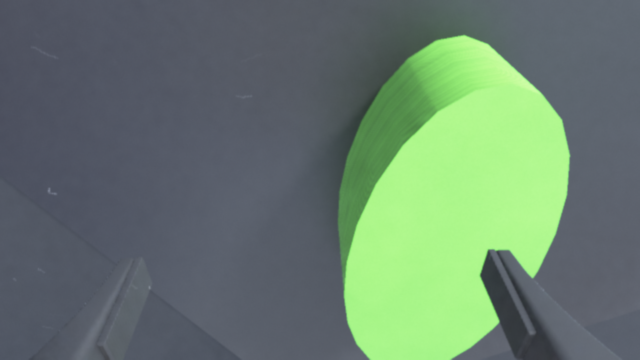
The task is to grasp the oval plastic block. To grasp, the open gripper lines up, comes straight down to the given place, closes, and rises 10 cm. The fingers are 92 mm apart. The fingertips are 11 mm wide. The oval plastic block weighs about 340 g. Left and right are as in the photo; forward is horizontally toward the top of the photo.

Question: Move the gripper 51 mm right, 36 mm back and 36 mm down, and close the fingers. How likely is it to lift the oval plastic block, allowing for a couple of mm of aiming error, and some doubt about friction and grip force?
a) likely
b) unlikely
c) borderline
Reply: a
